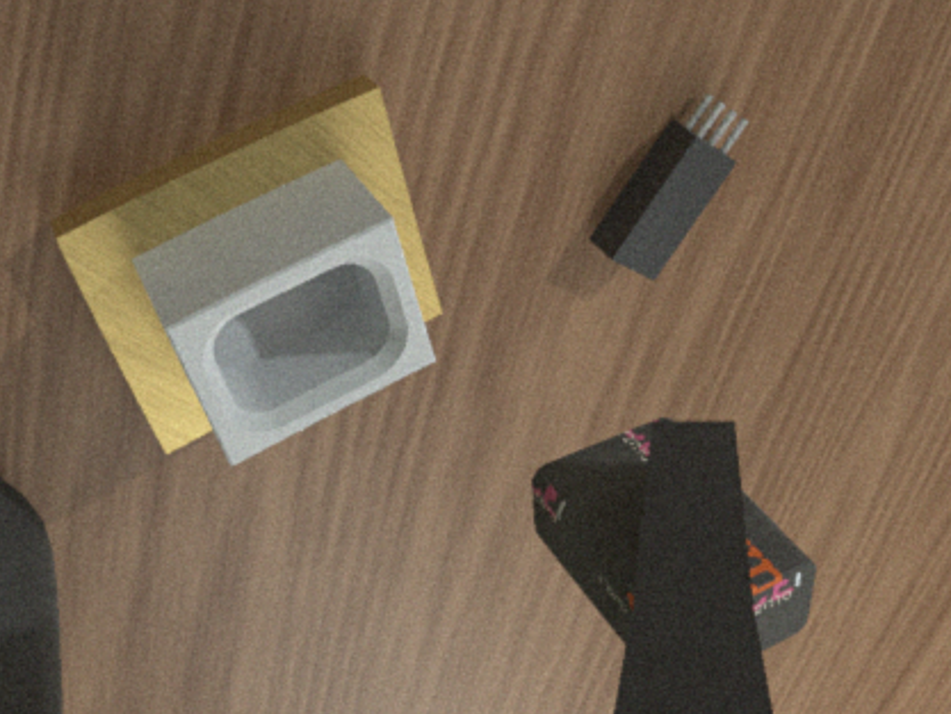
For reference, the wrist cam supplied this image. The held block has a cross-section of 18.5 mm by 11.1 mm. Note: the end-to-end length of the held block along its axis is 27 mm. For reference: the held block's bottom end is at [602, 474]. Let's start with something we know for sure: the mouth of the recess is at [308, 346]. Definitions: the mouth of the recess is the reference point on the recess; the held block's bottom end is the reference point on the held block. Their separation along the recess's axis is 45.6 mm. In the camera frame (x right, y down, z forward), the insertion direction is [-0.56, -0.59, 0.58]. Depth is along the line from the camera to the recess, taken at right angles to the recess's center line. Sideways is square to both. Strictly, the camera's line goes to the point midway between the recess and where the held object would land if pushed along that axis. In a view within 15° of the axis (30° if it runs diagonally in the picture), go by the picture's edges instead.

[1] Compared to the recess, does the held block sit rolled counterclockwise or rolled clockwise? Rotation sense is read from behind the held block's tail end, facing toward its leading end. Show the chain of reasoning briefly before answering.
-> Across its leading end, its midline runs from [534, 502] to [667, 447]
Matched to the recess, that would run from [536, 511] to [667, 439]
So it's rolled about 9° clockwise
Answer: Clockwise
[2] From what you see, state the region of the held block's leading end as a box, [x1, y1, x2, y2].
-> [532, 414, 668, 534]
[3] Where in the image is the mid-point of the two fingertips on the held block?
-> [693, 507]
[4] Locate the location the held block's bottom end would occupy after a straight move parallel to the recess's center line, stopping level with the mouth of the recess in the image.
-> [435, 284]
